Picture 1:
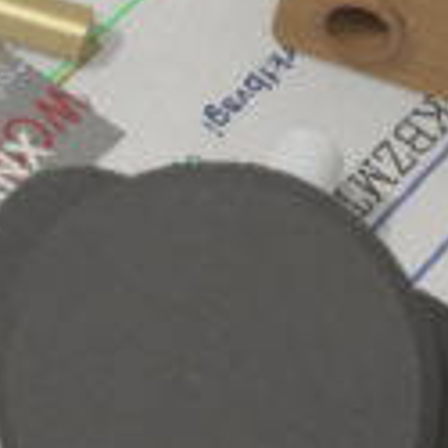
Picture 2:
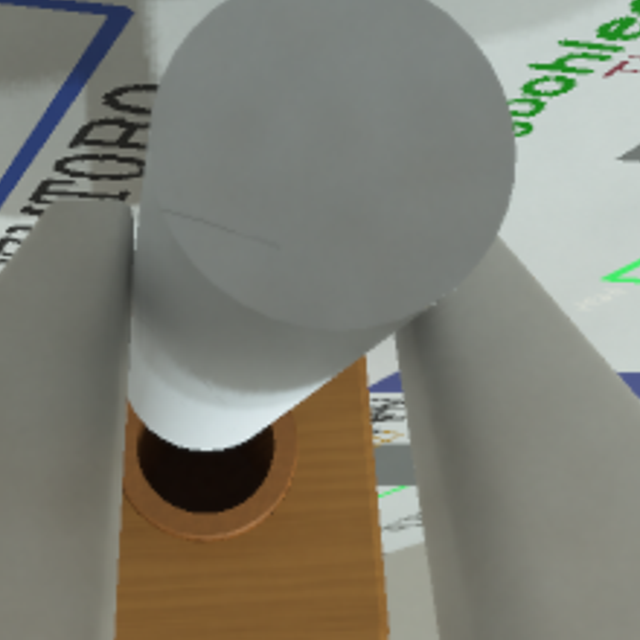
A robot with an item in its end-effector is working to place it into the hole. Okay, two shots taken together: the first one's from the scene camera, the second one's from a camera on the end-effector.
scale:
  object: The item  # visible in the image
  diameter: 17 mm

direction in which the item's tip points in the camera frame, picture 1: [0.44, -0.61, 0.66]
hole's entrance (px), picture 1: [357, 30]
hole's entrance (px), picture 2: [205, 444]
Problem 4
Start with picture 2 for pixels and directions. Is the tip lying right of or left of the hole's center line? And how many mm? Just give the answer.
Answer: right, 0.1 mm
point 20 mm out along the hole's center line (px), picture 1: [335, 88]
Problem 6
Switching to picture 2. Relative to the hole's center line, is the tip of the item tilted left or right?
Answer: left
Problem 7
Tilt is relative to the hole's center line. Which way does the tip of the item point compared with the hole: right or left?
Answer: Left
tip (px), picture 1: [310, 156]
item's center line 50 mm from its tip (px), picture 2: [253, 284]
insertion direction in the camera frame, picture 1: [0.39, -0.71, 0.58]
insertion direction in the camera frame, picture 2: [-0.02, 0.32, 0.95]
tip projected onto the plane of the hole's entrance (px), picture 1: [357, 30]
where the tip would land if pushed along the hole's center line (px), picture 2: [206, 444]
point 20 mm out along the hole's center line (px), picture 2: [205, 411]
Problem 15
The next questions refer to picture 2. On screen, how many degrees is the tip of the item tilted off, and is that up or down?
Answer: 7°, up
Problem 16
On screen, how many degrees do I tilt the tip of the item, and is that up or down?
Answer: 7°, down
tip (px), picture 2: [206, 365]
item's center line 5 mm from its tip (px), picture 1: [303, 169]
